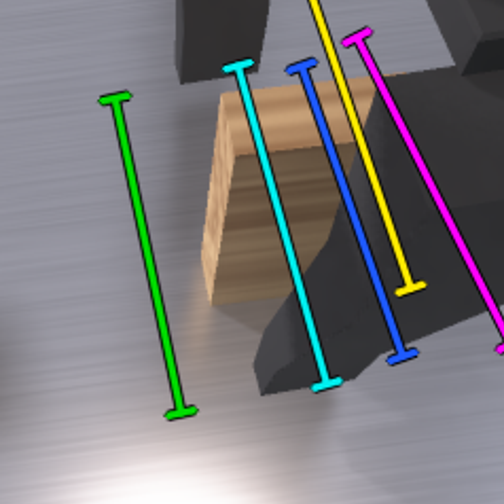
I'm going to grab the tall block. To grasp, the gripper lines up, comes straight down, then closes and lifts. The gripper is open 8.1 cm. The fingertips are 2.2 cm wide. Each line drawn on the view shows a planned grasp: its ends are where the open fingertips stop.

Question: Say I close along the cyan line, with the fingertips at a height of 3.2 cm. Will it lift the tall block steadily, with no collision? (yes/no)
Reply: yes
